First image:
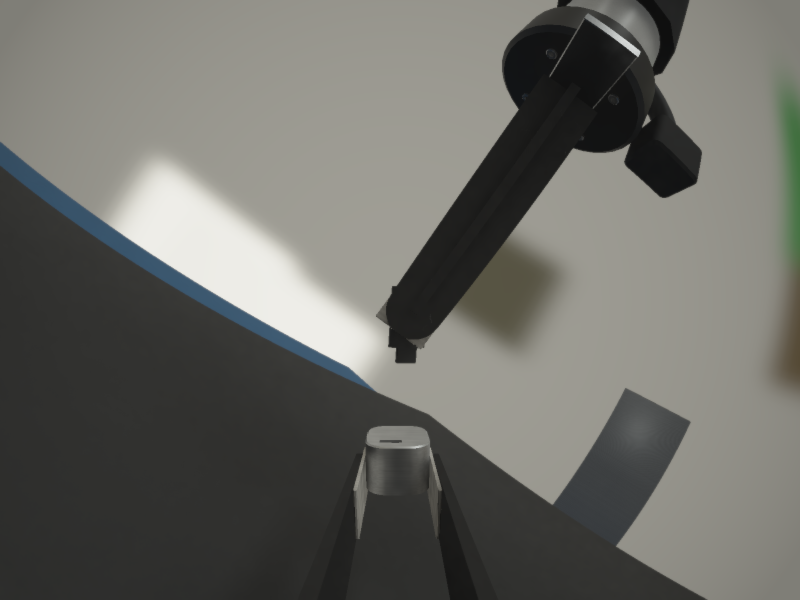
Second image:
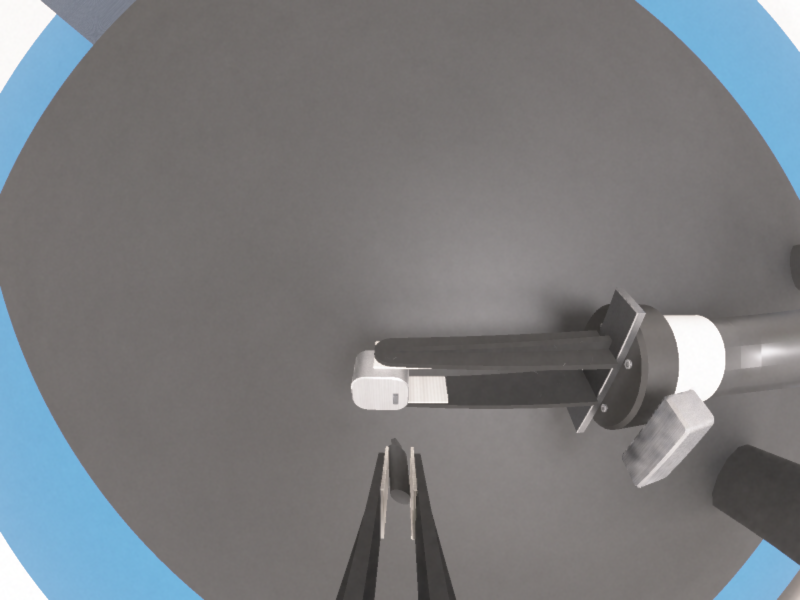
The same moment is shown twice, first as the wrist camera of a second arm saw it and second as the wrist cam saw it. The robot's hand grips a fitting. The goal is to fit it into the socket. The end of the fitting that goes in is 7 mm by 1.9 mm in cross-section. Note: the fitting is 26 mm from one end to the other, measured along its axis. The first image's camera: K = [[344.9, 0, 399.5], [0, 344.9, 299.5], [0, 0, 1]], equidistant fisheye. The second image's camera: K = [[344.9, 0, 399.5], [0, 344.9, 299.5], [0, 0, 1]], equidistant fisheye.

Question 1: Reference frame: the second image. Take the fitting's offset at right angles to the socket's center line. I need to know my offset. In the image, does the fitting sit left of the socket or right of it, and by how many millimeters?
Right of it, 1.0 mm

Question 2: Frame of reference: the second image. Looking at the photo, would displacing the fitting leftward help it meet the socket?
Yes

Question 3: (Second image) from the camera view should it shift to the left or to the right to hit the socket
to the left

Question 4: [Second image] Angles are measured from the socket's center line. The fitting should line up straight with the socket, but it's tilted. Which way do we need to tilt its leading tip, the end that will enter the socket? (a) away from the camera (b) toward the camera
b

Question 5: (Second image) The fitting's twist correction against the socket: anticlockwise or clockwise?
The twist correction is clockwise.

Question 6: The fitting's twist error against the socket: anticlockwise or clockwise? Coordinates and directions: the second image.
The twist error is anticlockwise.

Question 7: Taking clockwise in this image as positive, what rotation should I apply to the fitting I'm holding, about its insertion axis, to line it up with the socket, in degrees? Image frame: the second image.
+23°

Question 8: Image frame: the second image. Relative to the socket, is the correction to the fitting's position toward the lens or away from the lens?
Away from the lens

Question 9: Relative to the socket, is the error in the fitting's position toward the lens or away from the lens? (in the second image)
Toward the lens

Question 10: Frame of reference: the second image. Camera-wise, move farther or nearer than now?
Farther

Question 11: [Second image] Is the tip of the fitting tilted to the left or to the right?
The tip is tilted to the left.

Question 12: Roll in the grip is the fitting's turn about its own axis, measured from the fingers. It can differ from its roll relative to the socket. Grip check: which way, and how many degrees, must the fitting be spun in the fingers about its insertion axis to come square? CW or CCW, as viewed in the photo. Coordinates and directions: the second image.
CW 23°
